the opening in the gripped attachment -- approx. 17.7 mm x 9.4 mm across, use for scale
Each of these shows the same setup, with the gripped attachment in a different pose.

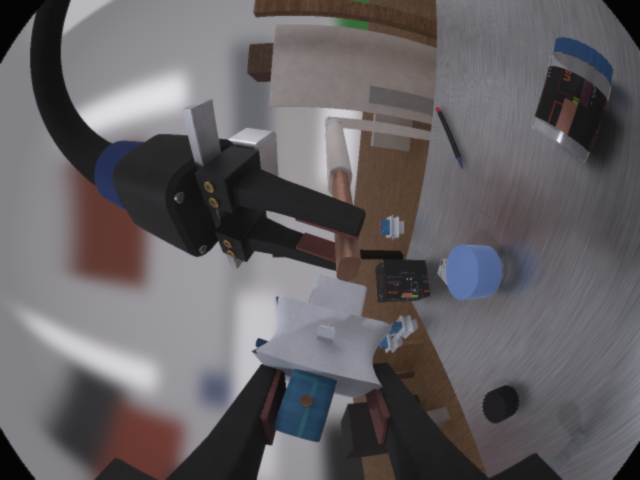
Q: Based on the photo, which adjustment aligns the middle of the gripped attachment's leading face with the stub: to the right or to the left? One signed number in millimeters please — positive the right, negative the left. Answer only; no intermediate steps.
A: 4.4

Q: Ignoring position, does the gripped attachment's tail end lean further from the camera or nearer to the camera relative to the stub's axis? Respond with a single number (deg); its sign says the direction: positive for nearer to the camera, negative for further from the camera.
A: 4

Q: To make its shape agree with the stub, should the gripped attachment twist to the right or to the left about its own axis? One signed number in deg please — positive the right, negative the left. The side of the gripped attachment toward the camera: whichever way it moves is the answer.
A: 2

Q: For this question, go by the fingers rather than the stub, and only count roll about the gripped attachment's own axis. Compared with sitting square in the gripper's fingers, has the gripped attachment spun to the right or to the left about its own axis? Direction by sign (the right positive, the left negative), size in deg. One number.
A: 3

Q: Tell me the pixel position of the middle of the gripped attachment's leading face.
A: x=338, y=298

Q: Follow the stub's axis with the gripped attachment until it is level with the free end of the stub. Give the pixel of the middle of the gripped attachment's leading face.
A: x=337, y=272

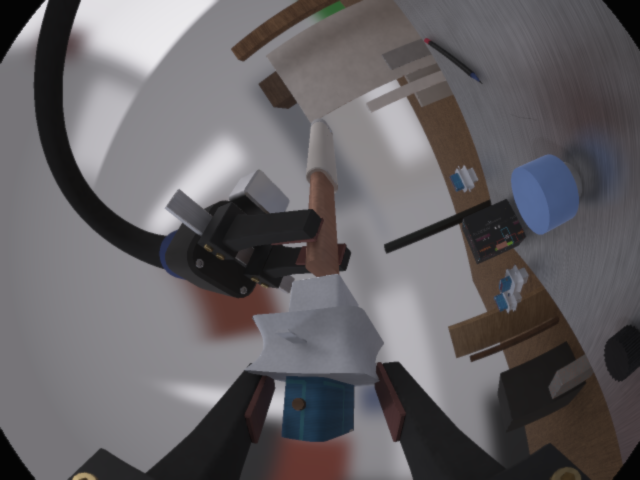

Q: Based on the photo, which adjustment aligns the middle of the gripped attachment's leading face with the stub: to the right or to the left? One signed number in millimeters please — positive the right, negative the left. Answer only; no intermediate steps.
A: -1.7

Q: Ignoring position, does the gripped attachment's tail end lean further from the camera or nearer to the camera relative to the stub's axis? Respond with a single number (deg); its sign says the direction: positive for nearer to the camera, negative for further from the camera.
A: -1

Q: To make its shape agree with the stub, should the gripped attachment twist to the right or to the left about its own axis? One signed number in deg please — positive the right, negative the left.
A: -11

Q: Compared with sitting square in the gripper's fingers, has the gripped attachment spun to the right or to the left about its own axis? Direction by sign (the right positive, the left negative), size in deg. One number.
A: -21

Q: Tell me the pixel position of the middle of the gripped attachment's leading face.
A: x=328, y=294

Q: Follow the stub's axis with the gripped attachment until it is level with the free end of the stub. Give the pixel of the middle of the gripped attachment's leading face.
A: x=327, y=273

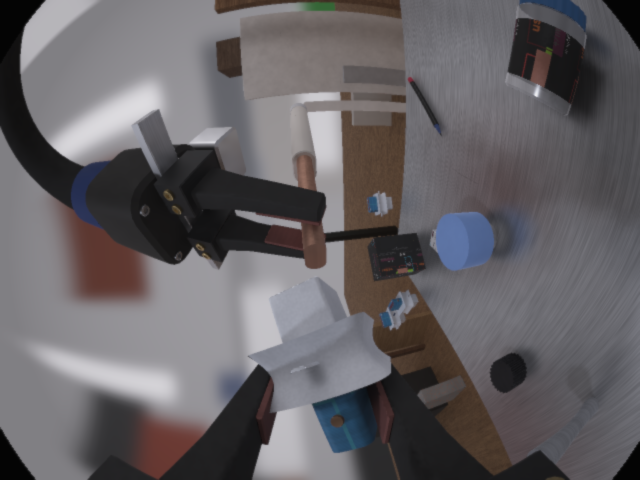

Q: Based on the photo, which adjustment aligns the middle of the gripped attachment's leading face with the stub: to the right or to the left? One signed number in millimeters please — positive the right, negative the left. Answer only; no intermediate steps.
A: 4.6

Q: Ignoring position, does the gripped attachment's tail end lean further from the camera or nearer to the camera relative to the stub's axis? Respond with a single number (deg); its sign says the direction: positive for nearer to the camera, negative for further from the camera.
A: -8

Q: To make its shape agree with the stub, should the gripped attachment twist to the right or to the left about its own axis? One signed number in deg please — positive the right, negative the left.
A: 19

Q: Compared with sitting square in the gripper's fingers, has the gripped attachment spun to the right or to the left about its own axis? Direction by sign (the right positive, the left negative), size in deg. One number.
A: -17

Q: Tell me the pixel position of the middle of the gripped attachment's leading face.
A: x=306, y=294

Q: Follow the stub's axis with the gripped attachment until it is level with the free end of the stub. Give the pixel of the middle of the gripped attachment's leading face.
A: x=302, y=258

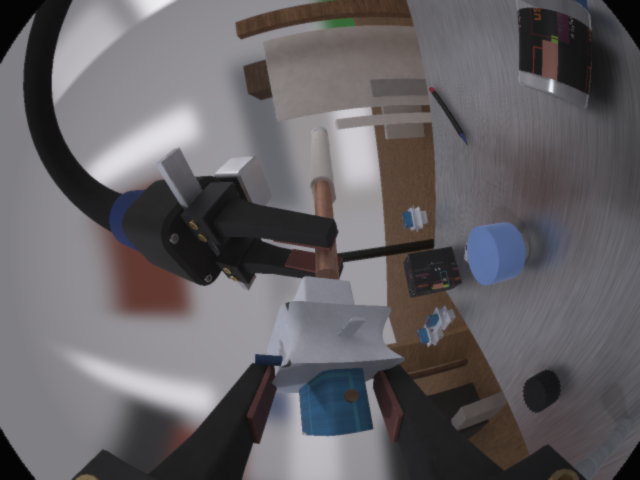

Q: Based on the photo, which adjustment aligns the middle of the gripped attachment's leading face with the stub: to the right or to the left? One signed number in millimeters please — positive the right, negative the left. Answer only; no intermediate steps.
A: 4.3

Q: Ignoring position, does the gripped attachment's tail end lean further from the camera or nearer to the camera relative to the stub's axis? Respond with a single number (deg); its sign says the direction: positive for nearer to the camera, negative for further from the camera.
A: 4

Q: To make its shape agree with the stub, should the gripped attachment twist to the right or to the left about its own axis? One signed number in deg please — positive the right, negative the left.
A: -27

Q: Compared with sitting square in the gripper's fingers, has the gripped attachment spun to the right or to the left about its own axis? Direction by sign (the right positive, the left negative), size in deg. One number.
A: 18

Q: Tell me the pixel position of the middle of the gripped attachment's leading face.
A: x=317, y=298

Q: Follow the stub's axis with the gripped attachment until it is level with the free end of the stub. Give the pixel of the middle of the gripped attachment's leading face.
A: x=316, y=281
